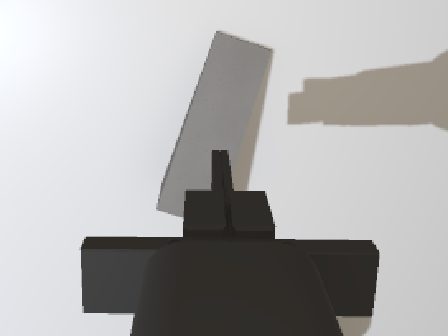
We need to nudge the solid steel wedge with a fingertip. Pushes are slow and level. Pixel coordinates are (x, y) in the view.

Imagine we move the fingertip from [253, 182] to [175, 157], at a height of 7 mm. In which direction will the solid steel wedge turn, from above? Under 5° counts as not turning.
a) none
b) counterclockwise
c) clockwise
c
